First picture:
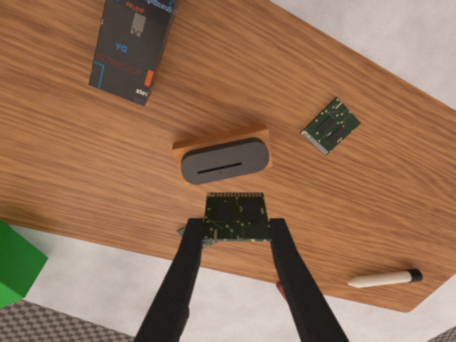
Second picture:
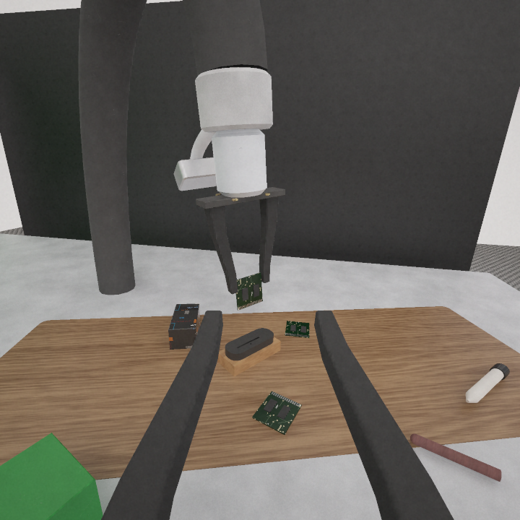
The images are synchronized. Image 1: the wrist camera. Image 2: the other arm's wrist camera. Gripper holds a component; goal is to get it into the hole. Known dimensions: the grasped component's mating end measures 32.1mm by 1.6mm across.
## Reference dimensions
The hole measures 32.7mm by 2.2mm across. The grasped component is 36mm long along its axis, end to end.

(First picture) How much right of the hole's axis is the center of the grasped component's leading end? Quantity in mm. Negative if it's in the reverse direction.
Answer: 6.5
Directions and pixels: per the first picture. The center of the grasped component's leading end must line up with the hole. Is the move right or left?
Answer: left
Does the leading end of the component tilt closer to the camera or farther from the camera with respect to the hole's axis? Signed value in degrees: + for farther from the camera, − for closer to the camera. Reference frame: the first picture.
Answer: 0
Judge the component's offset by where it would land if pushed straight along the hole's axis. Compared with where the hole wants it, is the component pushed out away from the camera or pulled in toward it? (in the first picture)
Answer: Pulled in
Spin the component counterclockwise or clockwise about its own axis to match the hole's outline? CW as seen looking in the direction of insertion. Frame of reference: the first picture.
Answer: counterclockwise
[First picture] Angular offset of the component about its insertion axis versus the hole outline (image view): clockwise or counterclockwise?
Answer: clockwise
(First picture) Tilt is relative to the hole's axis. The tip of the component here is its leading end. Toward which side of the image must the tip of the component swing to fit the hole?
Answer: Left
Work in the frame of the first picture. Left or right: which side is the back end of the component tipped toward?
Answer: Left
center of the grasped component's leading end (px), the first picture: (235, 193)
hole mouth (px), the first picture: (219, 168)
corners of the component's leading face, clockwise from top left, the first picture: (207, 192), (263, 192), (262, 194), (207, 194)
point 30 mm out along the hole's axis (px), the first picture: (223, 191)
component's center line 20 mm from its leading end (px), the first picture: (235, 216)
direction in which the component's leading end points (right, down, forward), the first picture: [0.00, -0.52, 0.86]
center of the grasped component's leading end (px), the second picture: (250, 305)
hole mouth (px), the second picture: (248, 342)
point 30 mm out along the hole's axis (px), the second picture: (248, 319)
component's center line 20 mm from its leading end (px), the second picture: (249, 289)
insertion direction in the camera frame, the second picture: [-0.03, 0.95, 0.31]
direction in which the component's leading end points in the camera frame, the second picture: [0.05, 0.92, 0.39]
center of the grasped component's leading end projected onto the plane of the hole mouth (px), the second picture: (249, 338)
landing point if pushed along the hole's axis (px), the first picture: (227, 159)
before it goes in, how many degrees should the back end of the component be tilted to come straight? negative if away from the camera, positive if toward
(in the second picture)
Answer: -4°
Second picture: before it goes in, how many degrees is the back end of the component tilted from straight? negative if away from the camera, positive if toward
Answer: +4°
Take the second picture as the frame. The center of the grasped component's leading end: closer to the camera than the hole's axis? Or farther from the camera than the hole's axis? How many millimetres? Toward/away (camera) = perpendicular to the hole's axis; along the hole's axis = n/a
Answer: 8.5 mm farther
